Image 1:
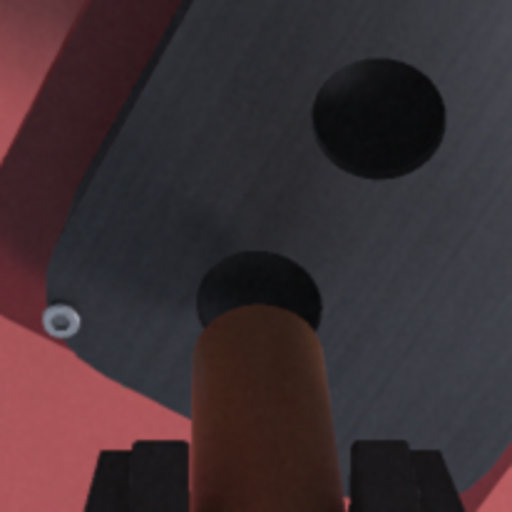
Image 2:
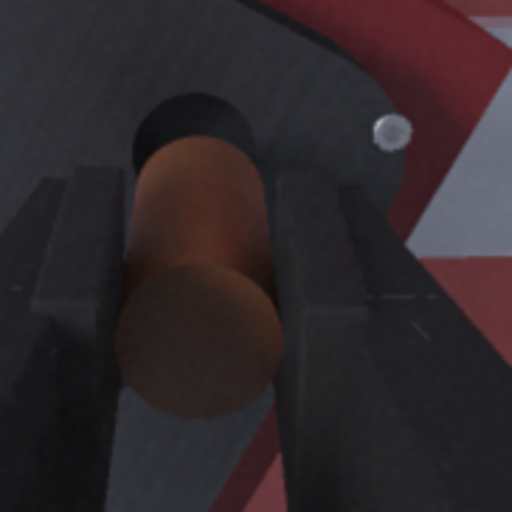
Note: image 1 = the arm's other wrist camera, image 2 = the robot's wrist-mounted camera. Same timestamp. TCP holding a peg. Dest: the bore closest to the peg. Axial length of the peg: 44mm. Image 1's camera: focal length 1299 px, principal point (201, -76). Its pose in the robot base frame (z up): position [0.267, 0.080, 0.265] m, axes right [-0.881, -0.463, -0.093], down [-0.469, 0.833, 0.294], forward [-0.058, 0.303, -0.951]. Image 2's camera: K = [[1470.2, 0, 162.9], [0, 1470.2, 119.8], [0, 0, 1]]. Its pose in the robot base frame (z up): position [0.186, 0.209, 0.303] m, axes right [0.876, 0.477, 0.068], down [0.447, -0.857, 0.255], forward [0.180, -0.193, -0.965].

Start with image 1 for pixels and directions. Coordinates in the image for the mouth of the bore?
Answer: (259, 306)

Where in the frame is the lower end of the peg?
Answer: (257, 361)

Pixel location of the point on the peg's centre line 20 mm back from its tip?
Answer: (265, 480)

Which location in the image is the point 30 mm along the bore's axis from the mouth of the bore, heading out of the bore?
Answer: (244, 465)

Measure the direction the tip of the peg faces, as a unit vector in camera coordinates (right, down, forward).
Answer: [0.00, -0.30, 0.95]

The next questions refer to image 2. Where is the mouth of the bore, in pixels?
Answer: (194, 153)

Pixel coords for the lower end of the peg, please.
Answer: (199, 198)

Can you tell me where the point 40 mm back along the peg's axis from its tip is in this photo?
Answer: (198, 324)

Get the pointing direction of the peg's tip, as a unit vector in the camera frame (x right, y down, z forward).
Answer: [0.03, -0.25, 0.97]

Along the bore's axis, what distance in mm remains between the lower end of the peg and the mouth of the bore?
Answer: 14 mm

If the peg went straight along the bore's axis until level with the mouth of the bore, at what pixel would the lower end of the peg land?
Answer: (189, 165)

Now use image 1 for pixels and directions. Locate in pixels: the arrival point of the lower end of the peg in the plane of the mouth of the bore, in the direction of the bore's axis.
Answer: (263, 295)

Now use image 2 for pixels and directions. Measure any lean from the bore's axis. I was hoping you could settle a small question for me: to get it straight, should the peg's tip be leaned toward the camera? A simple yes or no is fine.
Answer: Yes

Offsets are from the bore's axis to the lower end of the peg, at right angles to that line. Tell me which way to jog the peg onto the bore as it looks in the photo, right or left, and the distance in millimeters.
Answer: Right, 1 millimeter

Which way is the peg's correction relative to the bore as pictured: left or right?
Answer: Right

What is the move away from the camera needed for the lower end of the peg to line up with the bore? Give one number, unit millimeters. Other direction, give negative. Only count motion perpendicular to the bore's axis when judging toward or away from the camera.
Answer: -1

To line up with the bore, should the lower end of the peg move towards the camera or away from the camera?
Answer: towards

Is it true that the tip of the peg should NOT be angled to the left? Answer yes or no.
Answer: no

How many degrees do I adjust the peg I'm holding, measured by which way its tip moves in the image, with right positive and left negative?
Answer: -5°
